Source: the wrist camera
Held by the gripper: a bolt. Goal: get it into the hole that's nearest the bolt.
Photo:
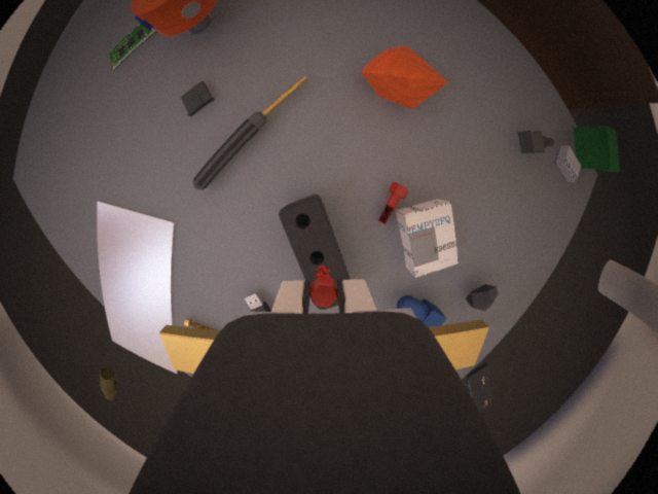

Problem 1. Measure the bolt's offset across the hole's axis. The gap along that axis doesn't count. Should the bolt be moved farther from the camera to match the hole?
No

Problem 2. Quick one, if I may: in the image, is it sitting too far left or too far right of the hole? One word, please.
right

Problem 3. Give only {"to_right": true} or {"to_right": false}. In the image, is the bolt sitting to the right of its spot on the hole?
{"to_right": true}
